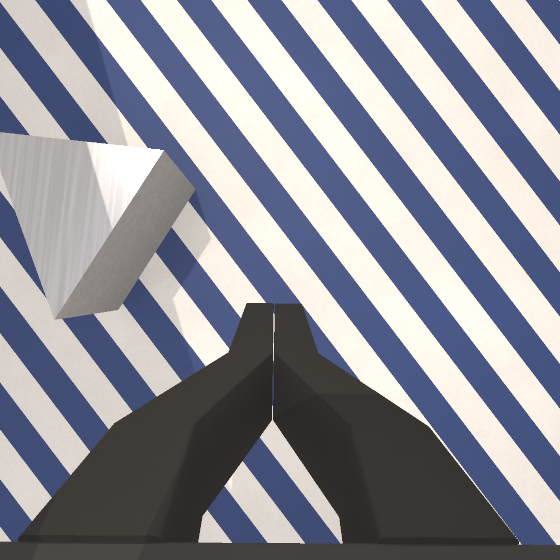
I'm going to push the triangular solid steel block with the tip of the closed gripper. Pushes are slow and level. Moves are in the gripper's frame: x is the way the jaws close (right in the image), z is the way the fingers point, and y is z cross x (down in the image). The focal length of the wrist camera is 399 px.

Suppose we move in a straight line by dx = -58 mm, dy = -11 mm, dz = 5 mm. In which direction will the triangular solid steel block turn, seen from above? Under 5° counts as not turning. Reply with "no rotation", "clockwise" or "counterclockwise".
clockwise
